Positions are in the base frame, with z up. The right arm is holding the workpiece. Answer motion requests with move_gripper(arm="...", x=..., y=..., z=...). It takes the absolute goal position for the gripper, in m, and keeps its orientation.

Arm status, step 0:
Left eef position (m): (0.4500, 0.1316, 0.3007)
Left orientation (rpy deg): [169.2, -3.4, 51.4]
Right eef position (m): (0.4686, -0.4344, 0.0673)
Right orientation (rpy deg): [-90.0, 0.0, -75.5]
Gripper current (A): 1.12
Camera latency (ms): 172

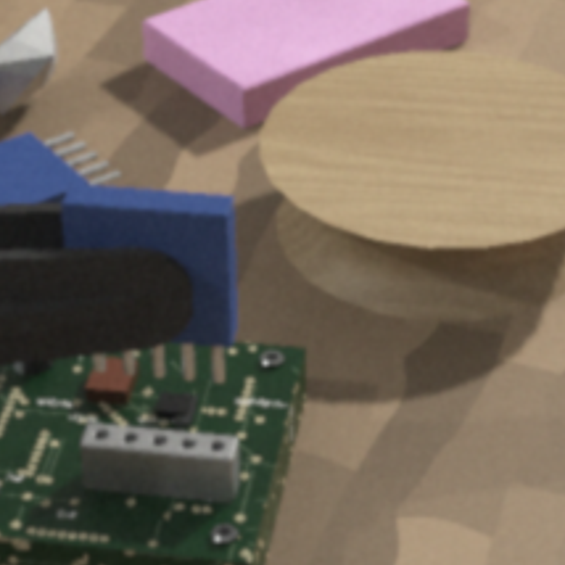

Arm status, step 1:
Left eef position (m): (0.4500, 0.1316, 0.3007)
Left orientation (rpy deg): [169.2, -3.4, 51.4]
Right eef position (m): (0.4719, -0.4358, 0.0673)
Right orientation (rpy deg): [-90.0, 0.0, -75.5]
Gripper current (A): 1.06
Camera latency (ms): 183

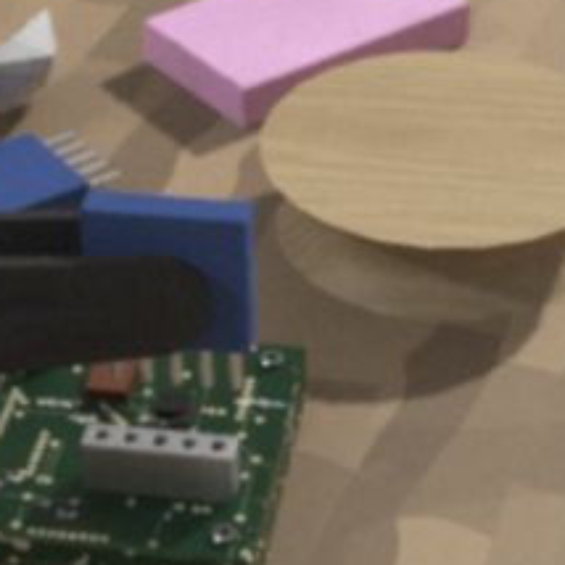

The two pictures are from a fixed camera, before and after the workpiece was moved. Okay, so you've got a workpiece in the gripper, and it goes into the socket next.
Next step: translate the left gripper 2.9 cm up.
move_gripper(arm="left", x=0.4500, y=0.1316, z=0.3297)

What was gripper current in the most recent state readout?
1.06 A
